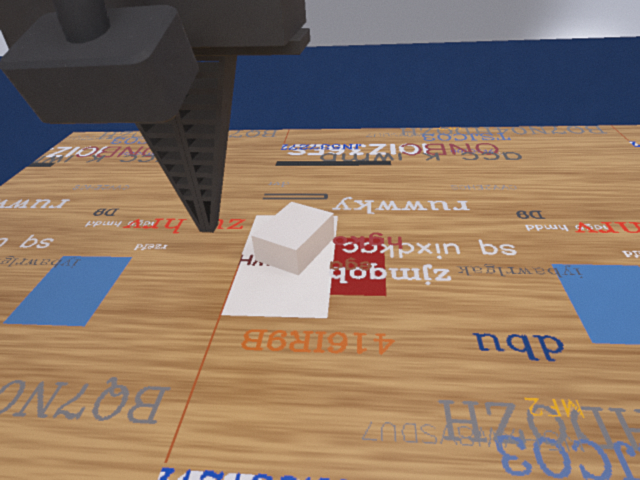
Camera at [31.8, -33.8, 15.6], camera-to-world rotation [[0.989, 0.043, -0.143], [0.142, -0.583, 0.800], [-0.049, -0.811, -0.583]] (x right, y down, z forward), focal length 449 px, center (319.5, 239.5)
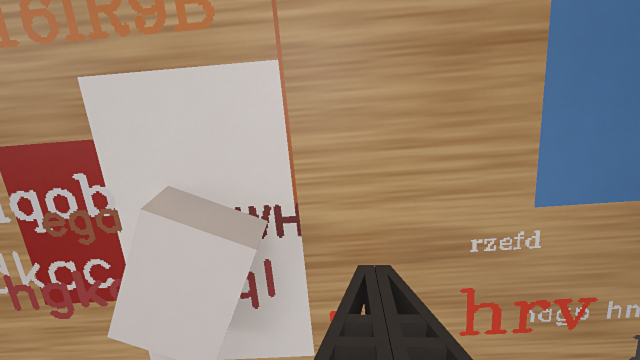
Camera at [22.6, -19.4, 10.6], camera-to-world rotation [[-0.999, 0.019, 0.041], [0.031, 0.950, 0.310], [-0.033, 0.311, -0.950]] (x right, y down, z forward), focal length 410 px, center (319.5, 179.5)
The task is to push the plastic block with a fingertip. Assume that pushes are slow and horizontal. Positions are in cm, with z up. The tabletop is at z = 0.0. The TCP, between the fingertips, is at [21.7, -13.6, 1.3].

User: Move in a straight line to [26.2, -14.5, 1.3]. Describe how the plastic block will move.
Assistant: It slides, and turns counterclockwise by about 35° (seen from above).

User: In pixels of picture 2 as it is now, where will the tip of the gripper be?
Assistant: [195, 251]

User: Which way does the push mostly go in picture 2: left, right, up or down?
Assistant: left

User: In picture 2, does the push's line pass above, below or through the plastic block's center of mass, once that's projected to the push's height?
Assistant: Above it
